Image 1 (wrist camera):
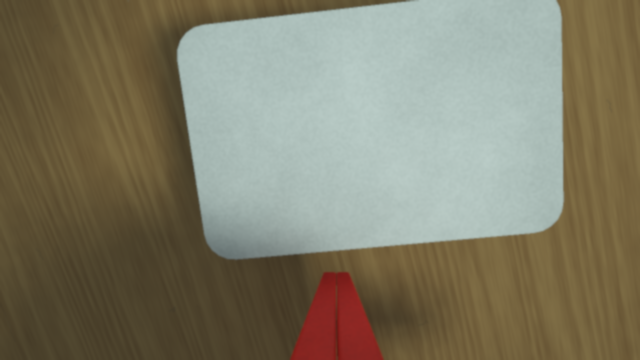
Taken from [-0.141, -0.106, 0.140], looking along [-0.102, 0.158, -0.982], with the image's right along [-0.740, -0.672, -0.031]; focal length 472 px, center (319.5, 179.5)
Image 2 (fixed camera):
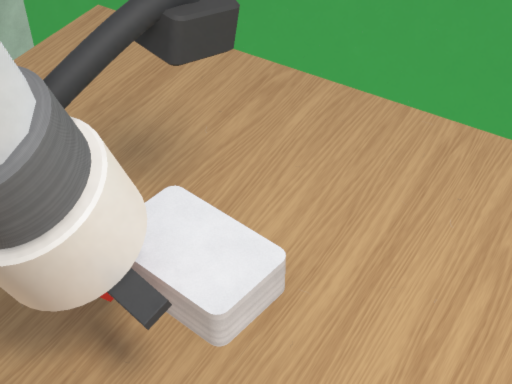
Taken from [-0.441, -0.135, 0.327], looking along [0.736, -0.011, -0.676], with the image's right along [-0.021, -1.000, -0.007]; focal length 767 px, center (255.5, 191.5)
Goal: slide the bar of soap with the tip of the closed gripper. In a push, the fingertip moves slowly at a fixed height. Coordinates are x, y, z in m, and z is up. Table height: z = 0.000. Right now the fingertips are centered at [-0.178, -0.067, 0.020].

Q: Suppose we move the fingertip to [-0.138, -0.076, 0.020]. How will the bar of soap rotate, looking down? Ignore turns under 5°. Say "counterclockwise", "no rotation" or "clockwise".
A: clockwise
